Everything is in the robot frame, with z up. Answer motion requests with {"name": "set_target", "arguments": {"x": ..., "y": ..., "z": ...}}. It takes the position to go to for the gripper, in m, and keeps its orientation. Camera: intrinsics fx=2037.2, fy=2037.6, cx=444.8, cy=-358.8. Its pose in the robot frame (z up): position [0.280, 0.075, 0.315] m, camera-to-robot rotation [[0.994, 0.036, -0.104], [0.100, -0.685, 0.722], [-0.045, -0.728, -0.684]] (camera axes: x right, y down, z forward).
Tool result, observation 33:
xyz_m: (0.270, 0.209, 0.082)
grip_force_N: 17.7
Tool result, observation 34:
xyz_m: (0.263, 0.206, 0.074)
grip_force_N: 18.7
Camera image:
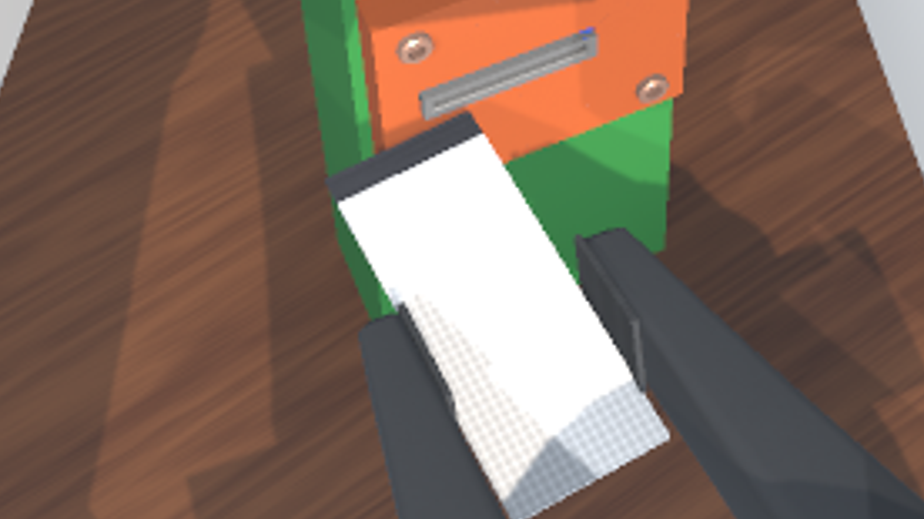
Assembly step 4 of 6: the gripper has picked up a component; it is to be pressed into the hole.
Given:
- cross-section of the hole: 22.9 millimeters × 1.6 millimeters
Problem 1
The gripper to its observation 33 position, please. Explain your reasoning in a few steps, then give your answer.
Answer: Now at (0.263, 0.206, 0.074)
Move by (0.007, 0.003, 0.008)
x: 0.263 + 0.007 = 0.270
y: 0.206 + 0.003 = 0.209
z: 0.074 + 0.008 = 0.082
Final answer: {"name": "set_target", "arguments": {"x": 0.270, "y": 0.209, "z": 0.082}}
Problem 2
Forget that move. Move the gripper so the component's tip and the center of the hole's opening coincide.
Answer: {"name": "set_target", "arguments": {"x": 0.277, "y": 0.218, "z": 0.074}}
